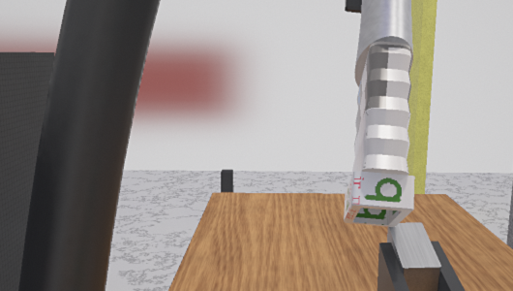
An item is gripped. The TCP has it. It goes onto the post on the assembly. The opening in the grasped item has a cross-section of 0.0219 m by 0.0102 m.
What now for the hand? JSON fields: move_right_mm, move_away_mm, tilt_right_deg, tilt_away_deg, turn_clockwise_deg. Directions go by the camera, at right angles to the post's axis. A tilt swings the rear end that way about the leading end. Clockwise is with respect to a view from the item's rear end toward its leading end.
{"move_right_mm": 10.4, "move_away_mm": 3.1, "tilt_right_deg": 2, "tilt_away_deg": -41, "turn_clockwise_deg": -3}

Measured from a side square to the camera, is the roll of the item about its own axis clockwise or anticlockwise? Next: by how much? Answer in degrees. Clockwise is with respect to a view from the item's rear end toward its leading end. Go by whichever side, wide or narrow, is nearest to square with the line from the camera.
anticlockwise, 7 degrees

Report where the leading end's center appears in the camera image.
x=375, y=217

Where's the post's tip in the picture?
x=413, y=243

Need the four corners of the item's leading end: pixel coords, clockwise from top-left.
x=351, y=204, x=414, y=210, x=395, y=227, x=343, y=222

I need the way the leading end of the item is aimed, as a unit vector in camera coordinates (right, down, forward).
[-0.09, 0.96, -0.28]

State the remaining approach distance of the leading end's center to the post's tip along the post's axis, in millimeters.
9 mm

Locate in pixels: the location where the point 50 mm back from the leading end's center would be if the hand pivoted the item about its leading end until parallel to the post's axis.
x=385, y=26

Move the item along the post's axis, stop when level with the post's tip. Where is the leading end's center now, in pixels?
x=374, y=246
